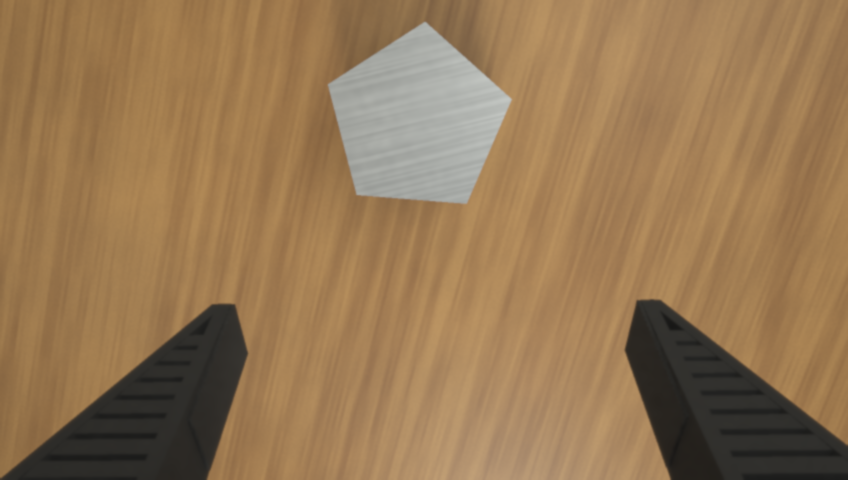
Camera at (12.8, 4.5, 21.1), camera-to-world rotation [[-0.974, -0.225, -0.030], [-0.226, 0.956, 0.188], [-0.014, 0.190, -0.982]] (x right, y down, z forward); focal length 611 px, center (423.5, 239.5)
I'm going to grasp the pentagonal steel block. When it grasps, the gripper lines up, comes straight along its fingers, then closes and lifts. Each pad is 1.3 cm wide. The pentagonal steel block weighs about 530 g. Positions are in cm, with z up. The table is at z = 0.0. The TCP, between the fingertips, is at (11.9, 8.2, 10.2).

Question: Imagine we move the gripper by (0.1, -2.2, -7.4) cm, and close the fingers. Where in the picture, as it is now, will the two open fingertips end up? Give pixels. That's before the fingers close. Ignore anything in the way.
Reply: (327, 179) and (570, 176)

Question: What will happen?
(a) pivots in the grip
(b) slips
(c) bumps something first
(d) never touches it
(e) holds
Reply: e

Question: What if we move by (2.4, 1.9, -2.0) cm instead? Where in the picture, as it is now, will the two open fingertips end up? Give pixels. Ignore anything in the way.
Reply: (149, 355) and (473, 352)

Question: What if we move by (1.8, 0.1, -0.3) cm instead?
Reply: (151, 308) and (530, 304)

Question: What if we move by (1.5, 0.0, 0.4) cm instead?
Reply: (157, 318) and (558, 314)

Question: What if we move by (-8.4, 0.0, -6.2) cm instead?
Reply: (589, 322) and (842, 319)

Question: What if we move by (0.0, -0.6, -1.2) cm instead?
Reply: (265, 281) and (620, 277)
